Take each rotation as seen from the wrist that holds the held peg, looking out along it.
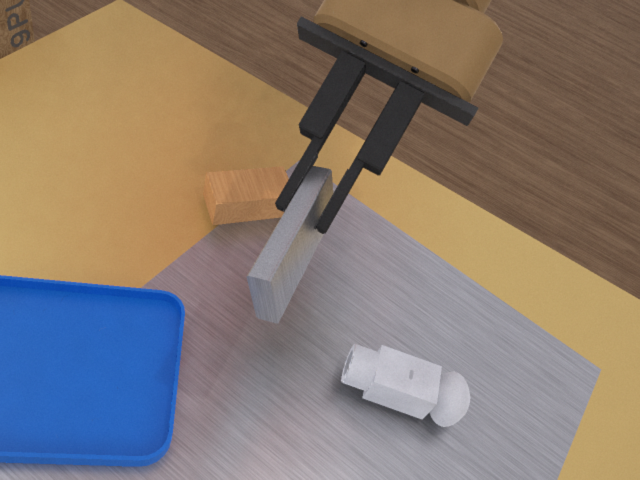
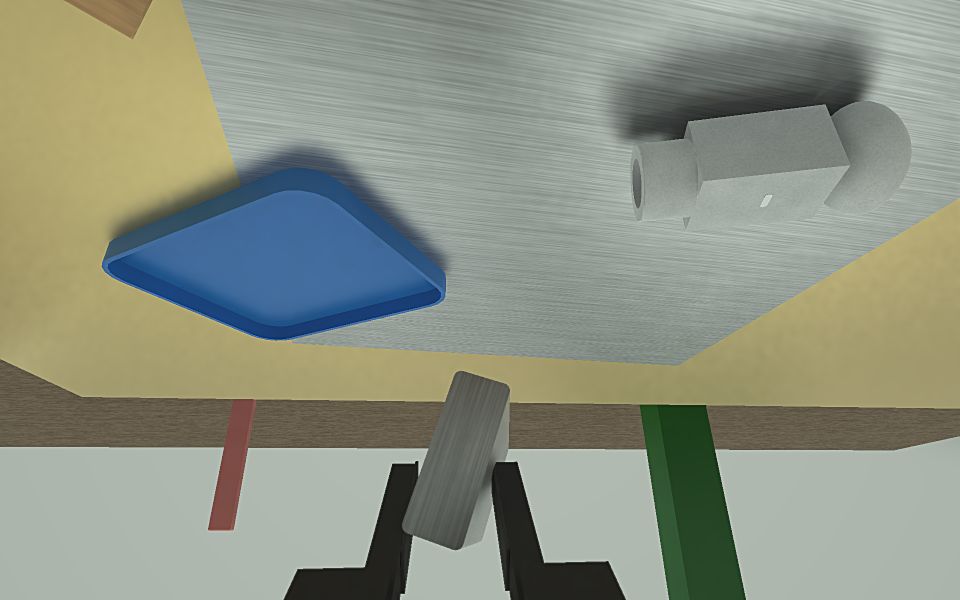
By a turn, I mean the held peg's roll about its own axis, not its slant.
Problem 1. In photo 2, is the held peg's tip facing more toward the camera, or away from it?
away
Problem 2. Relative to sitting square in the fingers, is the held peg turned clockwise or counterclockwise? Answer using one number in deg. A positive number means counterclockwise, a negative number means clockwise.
-19
